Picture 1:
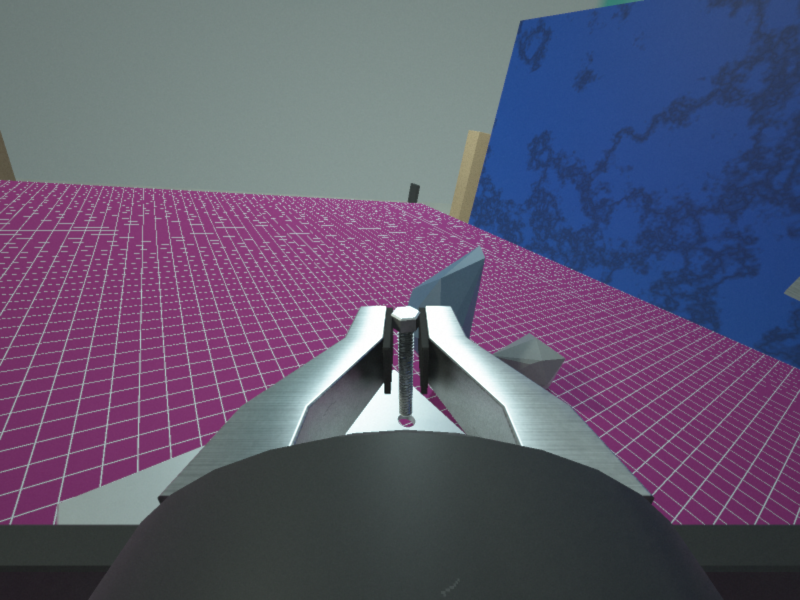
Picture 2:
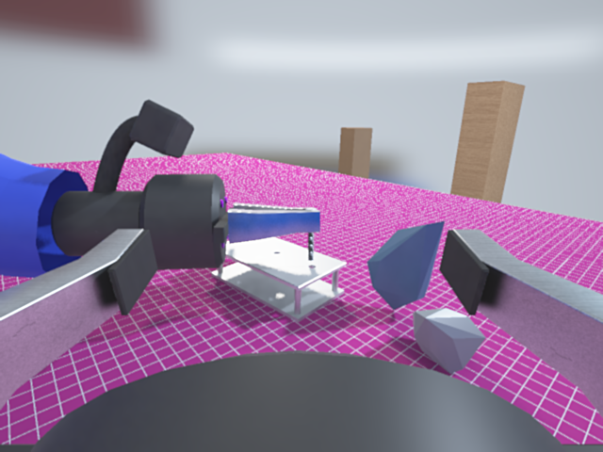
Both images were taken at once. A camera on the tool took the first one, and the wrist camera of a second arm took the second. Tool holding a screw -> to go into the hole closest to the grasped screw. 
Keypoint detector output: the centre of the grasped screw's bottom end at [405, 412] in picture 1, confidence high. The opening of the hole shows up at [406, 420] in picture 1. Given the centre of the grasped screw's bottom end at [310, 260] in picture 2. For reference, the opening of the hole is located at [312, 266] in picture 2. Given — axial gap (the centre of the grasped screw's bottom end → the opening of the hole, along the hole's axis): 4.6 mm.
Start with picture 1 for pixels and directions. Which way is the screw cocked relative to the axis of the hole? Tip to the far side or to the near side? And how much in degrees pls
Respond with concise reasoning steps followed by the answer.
If it were straight, the screw would be seen about 46° from end-on
It's seen about 45° from end-on
Its upper end leans 46 - 45 = 1° to the near side, so its tip points to the far side
Answer: 1° to the far side
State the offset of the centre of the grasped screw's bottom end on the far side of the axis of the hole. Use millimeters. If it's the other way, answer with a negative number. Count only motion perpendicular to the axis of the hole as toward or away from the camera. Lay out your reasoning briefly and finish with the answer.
Picture 1: tip at [405, 412], hole at [406, 420]
Picture 2: tip at [310, 260], hole at [312, 266]
Let g be the gap along the axis, d the offset away from picture 1's camera, and s the offset to the right in picture 1
s ≈ -0.9 mm
In picture 1 it looks 2.5 mm out along the axis: 0.71 g + 0.71 d = 2.5
In picture 2 it looks -1.1 mm across the axis (right is positive): 1.0 d + 0.01 s = -1.1
Solving: g = 4.6 mm, d = -1.1 mm
Answer: -1.1
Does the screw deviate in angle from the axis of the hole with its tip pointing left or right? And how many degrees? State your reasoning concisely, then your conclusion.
Tip at [405, 412]
30 mm back along its center line: [405, 338]
If it were straight, that would be at [422, 340]
The difference has a component of 16.6 px left
At about 3.25 px/mm, that's 16.6 / 3.25 = 5.1 mm
Its upper end leans asin(5.1 / 30) = 10° that way, so its tip points right
Answer: 10° right
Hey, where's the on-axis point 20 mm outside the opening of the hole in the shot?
[417, 375]
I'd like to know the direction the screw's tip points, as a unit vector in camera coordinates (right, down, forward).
[0.00, 0.90, 0.44]
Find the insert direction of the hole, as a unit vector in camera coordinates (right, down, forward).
[-0.17, 0.89, 0.43]
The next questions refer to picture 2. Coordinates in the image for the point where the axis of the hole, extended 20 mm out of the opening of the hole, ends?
[312, 241]
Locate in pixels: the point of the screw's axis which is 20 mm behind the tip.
[310, 234]
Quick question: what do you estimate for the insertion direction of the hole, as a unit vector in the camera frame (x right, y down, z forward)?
[-0.02, 0.96, 0.29]
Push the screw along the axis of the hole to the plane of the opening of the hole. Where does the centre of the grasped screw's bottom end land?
[310, 265]
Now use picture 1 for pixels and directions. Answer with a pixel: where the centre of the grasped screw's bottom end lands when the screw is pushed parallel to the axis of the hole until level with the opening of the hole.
[403, 421]
